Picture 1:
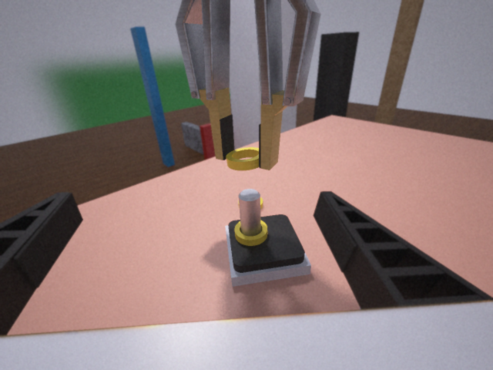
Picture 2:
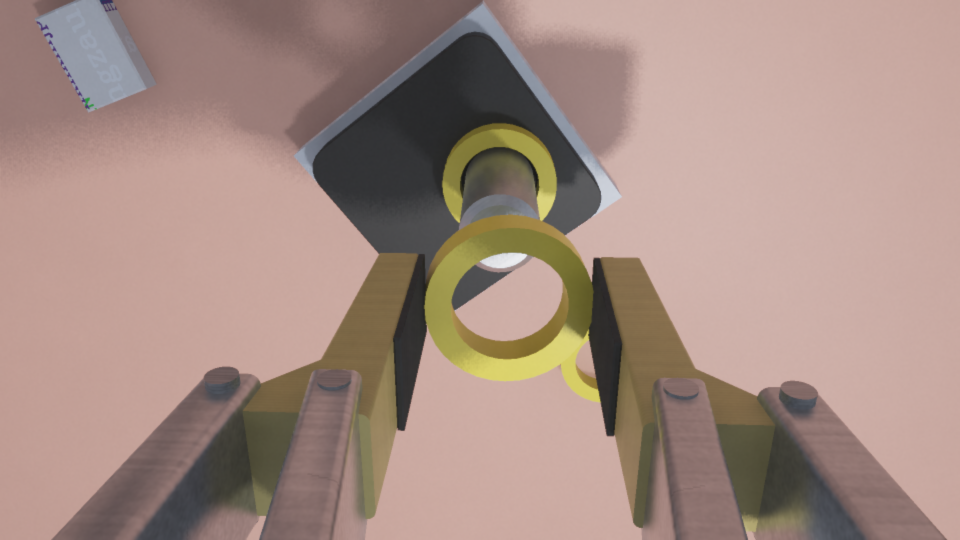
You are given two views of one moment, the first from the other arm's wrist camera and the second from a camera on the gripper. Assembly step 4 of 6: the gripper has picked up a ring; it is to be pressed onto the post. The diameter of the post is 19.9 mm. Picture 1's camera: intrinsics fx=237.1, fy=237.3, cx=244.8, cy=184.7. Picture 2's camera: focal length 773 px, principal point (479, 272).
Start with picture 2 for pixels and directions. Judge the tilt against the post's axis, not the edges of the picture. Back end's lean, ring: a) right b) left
a
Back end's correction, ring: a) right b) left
b
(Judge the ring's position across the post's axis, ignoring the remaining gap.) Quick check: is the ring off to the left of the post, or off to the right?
It's off to the right.
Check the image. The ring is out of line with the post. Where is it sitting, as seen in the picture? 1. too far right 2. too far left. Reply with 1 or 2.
1
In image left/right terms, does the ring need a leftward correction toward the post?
Yes
